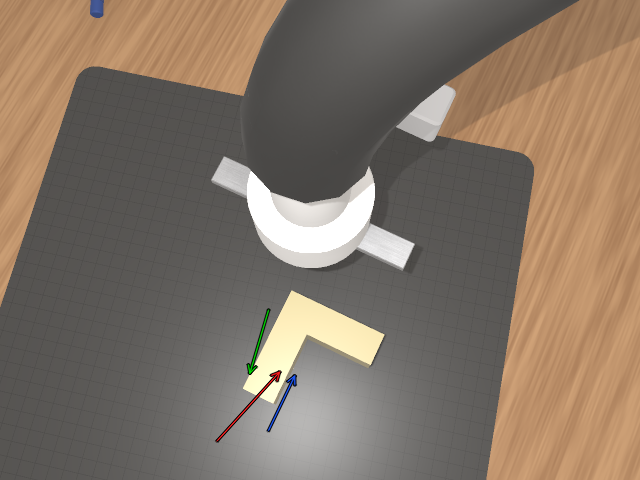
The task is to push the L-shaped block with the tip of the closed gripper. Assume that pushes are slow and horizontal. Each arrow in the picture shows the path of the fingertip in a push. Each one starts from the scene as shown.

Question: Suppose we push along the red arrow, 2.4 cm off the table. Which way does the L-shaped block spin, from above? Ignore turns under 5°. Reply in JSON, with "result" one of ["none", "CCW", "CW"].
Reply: {"result": "none"}

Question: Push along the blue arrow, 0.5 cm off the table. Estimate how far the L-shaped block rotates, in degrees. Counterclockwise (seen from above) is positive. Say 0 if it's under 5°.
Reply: 0
